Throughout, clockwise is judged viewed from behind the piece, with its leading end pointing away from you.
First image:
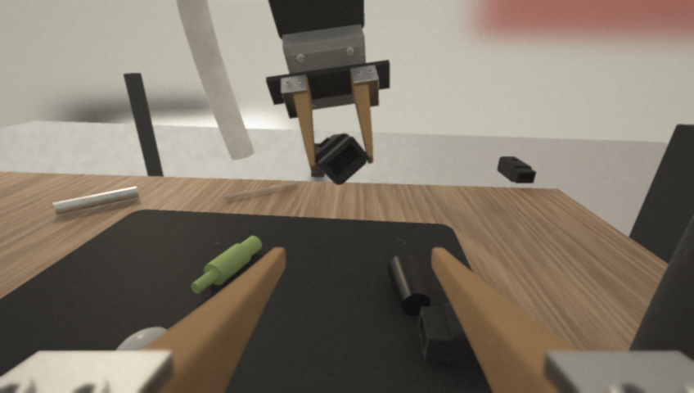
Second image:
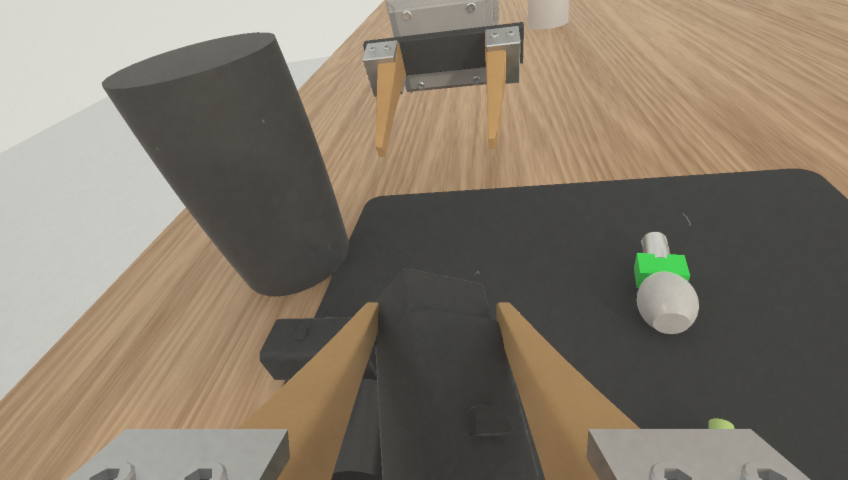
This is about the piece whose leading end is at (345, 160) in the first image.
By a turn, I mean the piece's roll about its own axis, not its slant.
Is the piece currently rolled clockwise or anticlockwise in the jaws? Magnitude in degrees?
Clockwise, 31 deg
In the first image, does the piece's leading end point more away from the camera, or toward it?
Toward
